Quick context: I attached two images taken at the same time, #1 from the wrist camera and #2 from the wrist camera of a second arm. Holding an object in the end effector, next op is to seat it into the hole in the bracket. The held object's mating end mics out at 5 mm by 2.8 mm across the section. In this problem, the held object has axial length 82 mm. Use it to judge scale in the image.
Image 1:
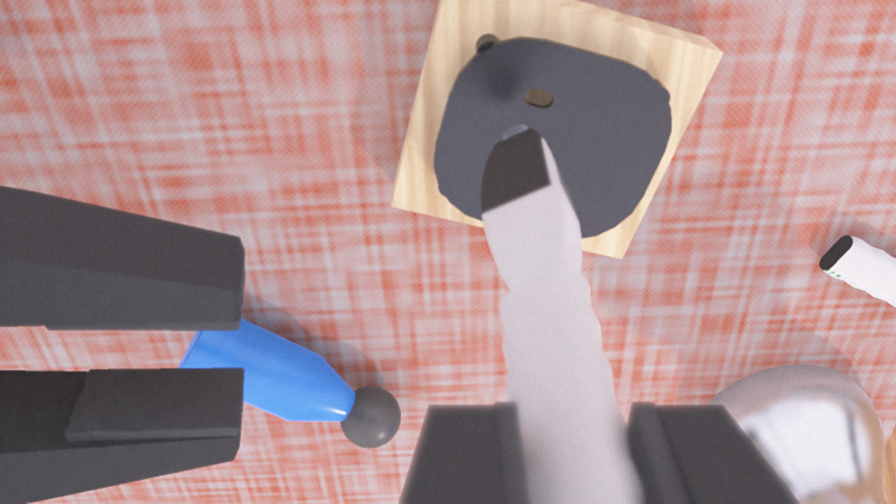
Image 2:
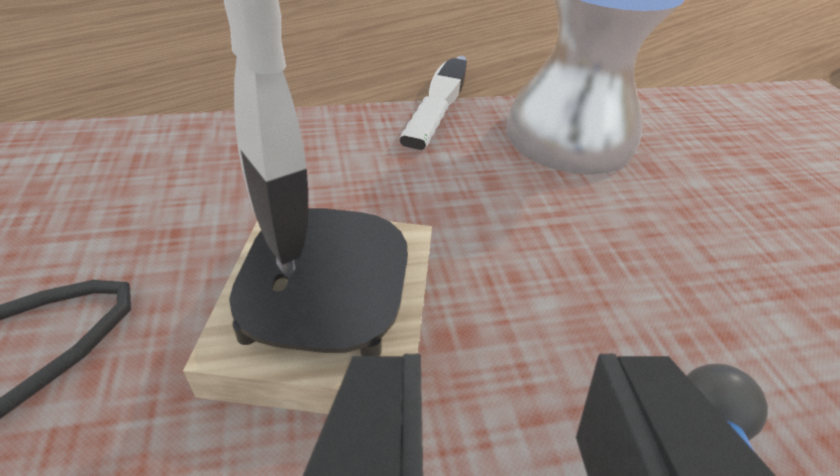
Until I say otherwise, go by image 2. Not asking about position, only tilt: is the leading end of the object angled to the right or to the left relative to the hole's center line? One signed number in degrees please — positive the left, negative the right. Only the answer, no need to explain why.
1
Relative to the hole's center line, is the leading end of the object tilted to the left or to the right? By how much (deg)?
1° left
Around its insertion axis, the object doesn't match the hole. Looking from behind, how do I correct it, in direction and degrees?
Clockwise by 42°
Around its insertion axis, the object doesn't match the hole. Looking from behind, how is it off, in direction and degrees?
Counter-clockwise by 42°
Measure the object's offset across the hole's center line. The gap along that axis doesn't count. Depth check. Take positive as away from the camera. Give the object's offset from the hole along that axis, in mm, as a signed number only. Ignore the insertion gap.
-5.6
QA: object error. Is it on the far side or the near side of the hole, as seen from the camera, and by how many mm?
Near side, 5.6 mm
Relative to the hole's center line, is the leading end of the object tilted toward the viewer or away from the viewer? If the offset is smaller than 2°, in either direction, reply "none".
none
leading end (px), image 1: [515, 128]
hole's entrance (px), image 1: [539, 98]
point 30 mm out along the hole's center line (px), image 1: [562, 166]
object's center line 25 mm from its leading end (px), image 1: [526, 196]
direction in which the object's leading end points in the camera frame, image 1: [0.01, -0.57, 0.82]
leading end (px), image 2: [286, 273]
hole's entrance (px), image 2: [280, 282]
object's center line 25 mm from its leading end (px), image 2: [275, 185]
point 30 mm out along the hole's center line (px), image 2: [261, 181]
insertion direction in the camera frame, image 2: [-0.05, 0.73, 0.69]
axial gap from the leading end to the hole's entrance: 8.4 mm
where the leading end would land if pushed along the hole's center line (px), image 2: [291, 298]
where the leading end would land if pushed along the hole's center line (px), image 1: [511, 111]
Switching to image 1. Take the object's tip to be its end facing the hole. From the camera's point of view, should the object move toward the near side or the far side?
Toward the near side.
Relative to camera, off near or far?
Far
